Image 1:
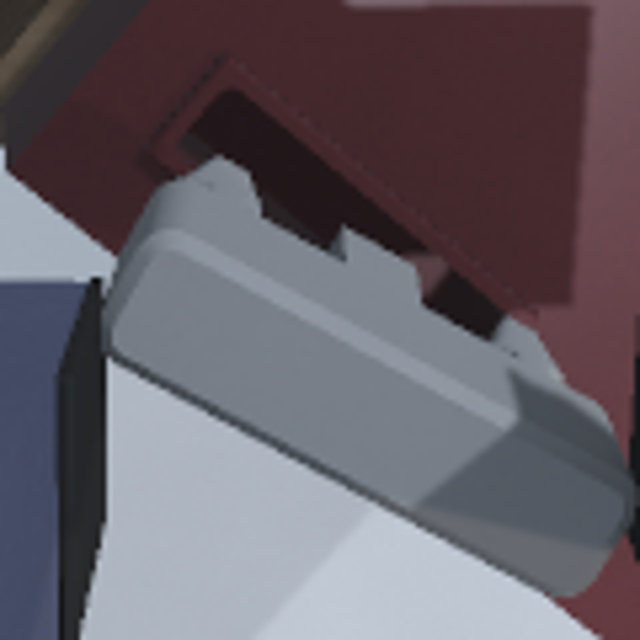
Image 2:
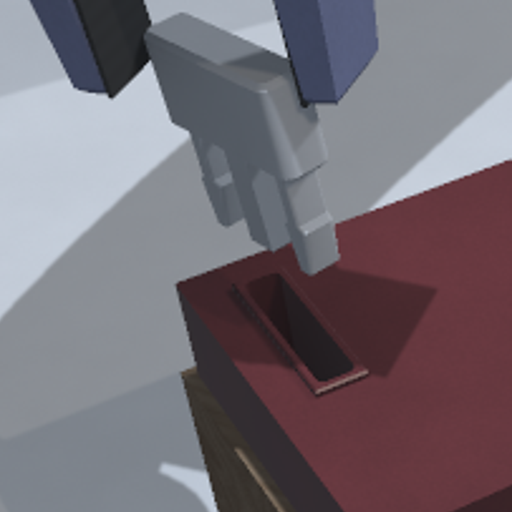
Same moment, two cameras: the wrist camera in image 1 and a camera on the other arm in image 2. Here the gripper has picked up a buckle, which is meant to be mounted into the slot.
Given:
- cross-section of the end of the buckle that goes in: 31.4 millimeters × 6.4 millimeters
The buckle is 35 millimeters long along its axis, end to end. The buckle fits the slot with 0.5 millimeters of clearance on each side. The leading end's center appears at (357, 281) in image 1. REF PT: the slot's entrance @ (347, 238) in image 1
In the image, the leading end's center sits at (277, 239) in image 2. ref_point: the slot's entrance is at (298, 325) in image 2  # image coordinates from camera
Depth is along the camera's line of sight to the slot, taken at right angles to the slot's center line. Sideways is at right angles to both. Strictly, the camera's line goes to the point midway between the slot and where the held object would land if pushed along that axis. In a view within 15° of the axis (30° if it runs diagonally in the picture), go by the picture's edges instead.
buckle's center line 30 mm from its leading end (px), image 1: (368, 399)
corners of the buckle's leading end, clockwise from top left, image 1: (215, 153), (539, 334), (496, 404), (173, 227)
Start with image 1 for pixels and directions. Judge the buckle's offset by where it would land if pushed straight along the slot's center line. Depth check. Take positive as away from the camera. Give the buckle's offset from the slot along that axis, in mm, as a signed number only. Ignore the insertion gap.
-2
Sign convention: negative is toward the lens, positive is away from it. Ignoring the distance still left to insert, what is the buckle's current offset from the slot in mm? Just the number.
-2
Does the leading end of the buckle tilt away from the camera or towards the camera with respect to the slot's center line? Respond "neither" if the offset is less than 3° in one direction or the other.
away
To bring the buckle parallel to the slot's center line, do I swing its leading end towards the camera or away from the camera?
towards
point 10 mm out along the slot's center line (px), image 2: (289, 281)
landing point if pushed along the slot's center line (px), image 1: (324, 219)
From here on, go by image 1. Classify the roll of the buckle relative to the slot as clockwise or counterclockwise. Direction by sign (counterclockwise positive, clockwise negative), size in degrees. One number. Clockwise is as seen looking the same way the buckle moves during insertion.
12
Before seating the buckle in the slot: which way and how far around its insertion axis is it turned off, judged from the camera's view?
counterclockwise 12°
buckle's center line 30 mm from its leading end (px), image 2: (228, 75)
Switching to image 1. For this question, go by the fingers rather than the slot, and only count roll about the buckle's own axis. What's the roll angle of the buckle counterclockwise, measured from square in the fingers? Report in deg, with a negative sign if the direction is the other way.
-29
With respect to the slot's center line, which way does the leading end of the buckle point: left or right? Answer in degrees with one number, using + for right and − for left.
6
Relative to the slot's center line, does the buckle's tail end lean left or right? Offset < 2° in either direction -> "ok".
left
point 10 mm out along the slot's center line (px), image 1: (366, 273)
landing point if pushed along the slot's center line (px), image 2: (292, 318)
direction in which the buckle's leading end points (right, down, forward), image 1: [0.01, -0.31, 0.95]
